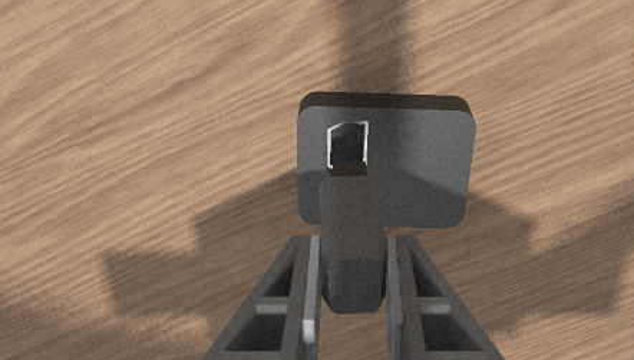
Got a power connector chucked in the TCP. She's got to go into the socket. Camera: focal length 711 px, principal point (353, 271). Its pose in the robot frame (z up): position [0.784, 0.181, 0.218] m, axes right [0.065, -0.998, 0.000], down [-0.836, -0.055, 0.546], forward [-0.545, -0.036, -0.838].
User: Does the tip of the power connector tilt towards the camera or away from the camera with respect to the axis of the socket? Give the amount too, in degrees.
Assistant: 0 degrees
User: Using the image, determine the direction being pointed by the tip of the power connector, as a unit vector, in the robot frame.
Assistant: [0.00, 0.04, -1.00]
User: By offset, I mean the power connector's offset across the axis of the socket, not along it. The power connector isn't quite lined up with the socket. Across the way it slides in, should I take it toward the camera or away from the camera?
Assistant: away
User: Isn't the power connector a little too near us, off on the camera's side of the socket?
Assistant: Yes
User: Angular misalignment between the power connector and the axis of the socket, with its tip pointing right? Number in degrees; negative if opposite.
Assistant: -2
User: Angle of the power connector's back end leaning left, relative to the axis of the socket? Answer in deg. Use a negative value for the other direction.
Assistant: -2
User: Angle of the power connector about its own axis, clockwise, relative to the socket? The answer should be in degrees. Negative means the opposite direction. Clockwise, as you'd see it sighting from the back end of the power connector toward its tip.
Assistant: -2
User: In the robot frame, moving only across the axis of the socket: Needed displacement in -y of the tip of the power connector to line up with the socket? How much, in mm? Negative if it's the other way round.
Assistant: -0.1
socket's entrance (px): (347, 148)
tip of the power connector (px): (347, 187)
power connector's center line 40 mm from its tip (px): (353, 267)
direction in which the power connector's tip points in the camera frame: [-0.04, -0.55, 0.83]
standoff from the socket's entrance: 29.3 mm
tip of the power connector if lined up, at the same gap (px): (346, 191)
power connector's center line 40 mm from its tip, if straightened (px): (345, 266)
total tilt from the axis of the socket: 2 degrees
